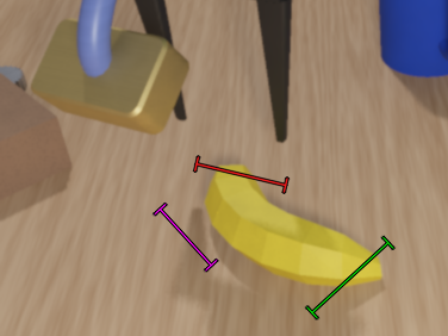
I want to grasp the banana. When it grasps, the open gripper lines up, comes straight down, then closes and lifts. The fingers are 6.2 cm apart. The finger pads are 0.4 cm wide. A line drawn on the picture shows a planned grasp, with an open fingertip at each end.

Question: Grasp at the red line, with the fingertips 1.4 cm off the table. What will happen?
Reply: It slips out of the fingers as they lift.
